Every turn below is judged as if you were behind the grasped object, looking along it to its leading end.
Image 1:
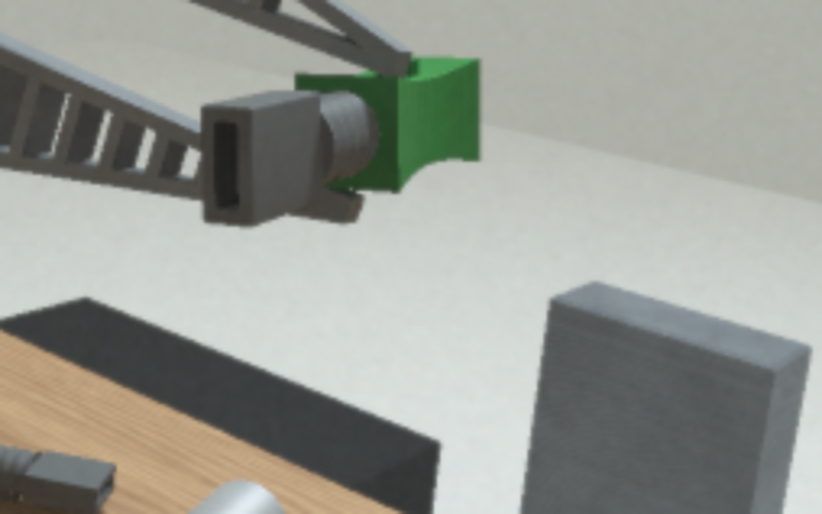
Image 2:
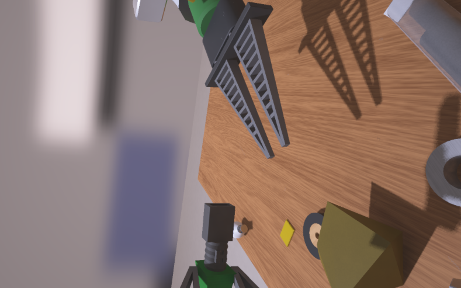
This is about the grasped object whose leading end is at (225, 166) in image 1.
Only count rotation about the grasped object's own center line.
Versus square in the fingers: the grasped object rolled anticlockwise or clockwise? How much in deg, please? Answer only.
clockwise, 17.8 degrees
